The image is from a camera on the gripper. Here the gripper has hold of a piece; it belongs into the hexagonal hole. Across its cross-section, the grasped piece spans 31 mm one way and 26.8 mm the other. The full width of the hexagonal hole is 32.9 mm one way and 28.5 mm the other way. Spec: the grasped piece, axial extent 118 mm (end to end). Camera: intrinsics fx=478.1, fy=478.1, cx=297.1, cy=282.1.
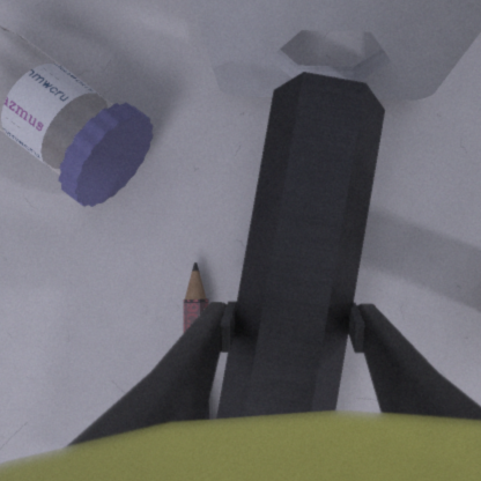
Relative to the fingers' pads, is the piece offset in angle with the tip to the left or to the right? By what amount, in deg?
9 degrees right
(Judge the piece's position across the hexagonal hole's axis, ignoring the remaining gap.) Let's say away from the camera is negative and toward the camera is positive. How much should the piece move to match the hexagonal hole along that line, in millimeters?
+3.2 mm
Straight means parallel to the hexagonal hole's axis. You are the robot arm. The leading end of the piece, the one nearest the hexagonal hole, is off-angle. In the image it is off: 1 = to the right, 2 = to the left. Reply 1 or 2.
1
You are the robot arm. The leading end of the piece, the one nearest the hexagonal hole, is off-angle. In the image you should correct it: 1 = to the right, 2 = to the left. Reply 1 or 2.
2
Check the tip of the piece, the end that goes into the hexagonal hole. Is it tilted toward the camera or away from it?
Away from it
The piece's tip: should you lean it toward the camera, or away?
toward
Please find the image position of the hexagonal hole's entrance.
(330, 60)
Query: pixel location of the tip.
(329, 99)
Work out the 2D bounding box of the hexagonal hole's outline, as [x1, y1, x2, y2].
[272, 30, 389, 84]
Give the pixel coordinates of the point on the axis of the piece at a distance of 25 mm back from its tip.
(314, 189)
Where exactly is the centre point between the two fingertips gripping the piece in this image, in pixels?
(291, 313)
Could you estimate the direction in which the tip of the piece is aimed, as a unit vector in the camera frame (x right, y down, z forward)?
[0.17, -0.99, 0.04]
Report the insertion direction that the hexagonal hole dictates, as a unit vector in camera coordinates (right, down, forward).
[0.01, -1.00, 0.02]
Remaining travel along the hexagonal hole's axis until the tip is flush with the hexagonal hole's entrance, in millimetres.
9.4 mm
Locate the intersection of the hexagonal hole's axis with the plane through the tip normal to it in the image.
(330, 95)
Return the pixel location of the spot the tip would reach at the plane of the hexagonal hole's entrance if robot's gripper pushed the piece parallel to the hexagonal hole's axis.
(329, 65)
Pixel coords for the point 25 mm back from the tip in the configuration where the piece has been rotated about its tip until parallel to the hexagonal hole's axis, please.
(328, 191)
